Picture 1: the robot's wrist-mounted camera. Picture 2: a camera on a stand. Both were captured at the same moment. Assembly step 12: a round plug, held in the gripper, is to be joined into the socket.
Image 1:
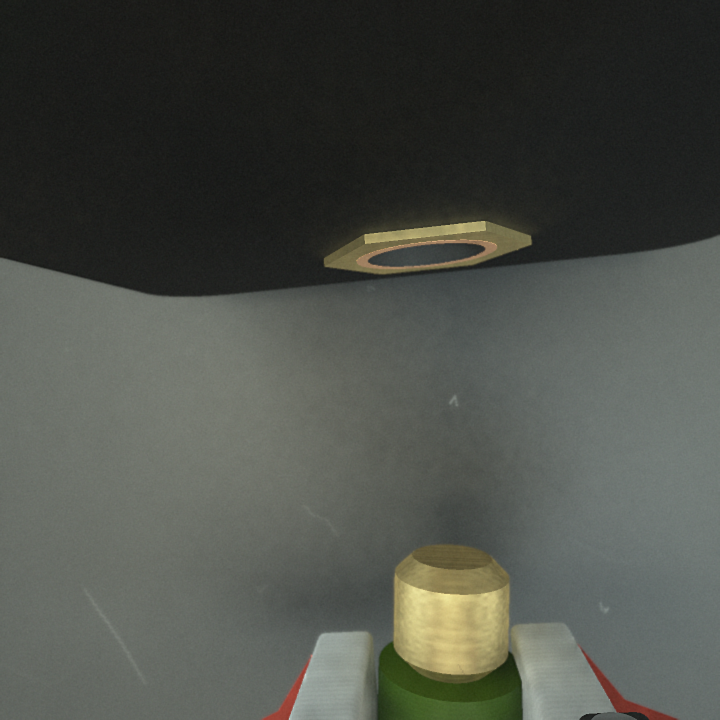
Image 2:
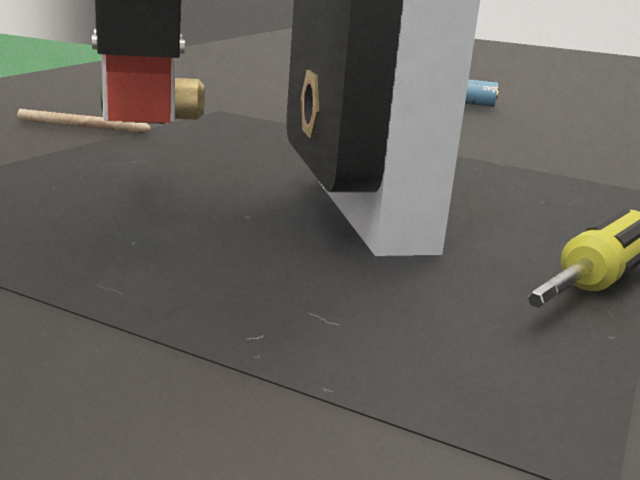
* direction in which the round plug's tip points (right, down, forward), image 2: [0.99, 0.02, 0.14]
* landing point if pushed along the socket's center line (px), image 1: (425, 255)
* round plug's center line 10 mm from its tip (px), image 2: (176, 98)
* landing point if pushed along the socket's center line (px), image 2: (308, 103)
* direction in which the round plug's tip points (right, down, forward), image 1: [0.02, -1.00, -0.02]
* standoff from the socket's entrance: 39.5 mm
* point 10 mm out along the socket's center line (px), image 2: (282, 103)
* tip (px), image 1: (451, 556)
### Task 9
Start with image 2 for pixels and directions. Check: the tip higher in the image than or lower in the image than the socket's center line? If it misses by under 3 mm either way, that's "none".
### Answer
none
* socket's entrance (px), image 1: (426, 255)
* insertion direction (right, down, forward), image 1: [-0.09, -1.00, 0.01]
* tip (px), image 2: (204, 99)
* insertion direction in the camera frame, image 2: [0.97, -0.01, 0.24]
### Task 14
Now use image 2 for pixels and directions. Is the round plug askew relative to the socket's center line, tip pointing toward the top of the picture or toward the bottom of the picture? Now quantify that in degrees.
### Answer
down, 1 deg
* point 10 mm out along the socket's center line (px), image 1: (432, 331)
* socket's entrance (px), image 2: (308, 103)
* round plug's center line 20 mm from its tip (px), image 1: (448, 708)
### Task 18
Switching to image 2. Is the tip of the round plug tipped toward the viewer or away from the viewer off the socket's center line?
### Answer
toward
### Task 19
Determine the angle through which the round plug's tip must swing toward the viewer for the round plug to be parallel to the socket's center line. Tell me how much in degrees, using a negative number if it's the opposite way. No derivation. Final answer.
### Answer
-6
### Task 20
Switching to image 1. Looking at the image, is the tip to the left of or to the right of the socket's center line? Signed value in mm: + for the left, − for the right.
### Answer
0.0
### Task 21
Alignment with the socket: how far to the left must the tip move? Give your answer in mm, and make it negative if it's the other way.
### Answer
0.0
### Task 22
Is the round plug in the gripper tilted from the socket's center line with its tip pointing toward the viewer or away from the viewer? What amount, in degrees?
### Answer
0 deg
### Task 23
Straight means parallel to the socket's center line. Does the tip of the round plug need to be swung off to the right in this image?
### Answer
No.
